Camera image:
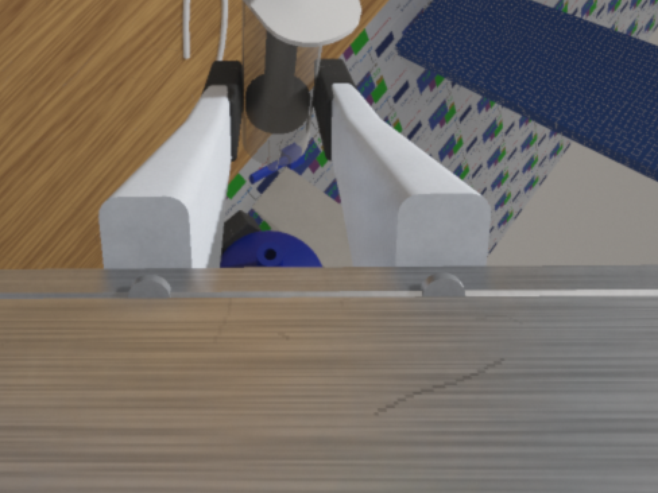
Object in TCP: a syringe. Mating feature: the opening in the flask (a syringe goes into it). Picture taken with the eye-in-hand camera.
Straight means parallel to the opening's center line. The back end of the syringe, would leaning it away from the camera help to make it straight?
Yes

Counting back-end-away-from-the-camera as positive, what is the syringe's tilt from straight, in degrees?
-3 degrees

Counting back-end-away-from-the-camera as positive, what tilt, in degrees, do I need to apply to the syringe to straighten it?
3 degrees

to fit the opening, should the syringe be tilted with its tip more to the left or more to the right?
right
